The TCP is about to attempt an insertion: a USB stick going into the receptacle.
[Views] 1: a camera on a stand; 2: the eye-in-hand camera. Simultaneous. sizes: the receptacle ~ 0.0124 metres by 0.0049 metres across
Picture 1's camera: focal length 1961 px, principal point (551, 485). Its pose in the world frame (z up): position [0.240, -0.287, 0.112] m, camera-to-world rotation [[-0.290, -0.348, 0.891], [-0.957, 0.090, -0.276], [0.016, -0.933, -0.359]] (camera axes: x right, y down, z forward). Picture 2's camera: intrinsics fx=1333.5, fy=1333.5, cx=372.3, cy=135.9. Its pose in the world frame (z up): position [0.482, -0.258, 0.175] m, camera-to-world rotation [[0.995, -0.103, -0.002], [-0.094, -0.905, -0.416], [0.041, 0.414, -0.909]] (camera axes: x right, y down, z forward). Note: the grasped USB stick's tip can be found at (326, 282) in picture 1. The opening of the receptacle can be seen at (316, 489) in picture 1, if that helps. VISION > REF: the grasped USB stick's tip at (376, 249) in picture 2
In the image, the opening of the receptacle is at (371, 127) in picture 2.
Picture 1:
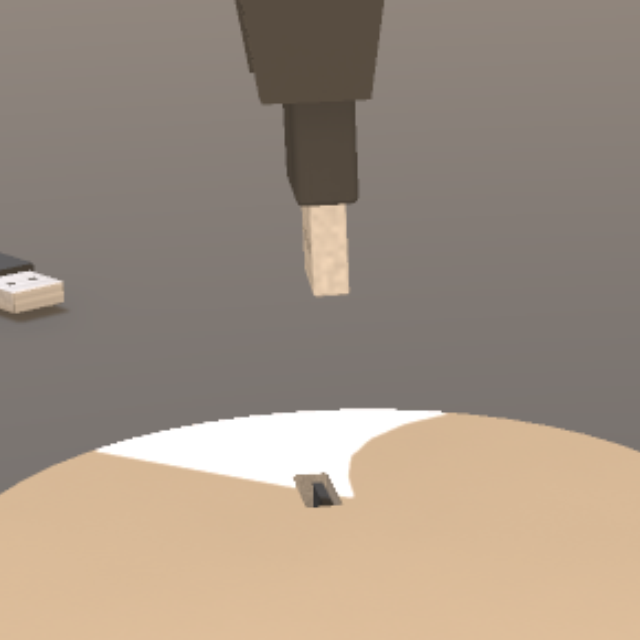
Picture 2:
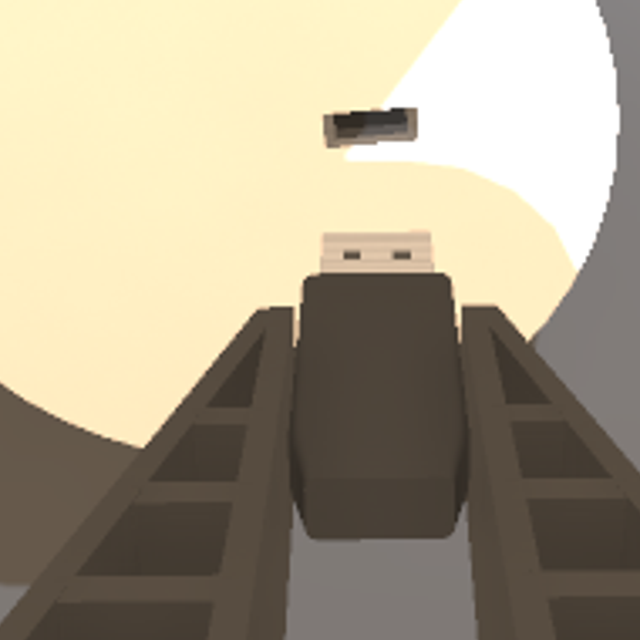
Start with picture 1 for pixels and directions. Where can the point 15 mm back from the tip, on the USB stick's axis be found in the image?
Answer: (321, 167)

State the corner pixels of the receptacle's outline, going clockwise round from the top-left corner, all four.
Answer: (291, 475), (326, 472), (343, 504), (306, 508)

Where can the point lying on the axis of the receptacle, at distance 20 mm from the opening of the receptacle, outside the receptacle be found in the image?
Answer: (312, 346)

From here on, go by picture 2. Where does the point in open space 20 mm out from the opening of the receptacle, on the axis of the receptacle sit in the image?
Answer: (378, 197)

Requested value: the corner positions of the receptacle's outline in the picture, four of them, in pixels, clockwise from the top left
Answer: (322, 114), (417, 106), (419, 140), (325, 148)

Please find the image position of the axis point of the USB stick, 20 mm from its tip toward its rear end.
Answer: (377, 345)

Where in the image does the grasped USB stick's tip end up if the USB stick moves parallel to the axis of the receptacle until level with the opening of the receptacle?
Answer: (367, 141)

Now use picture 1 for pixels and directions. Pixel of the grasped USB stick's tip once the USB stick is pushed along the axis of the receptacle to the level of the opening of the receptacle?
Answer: (332, 490)

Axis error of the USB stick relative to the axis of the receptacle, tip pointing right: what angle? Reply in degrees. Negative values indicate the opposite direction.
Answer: 1.3

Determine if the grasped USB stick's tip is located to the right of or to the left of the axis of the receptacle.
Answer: right

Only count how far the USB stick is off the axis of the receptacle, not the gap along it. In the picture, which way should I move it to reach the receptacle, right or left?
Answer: left

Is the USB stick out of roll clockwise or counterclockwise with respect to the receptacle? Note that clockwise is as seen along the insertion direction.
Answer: clockwise

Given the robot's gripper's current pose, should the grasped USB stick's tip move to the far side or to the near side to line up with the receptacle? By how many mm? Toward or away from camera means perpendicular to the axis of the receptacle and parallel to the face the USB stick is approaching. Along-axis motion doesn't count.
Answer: 0 mm
